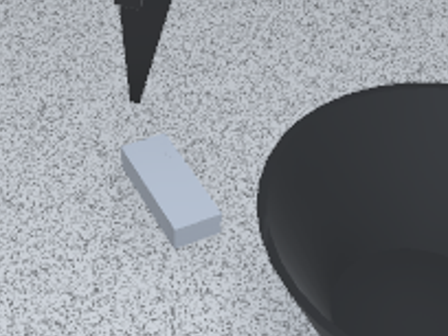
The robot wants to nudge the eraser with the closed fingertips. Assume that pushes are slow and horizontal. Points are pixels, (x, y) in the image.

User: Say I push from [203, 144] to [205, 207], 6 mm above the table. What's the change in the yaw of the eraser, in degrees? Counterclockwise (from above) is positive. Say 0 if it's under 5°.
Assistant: -11
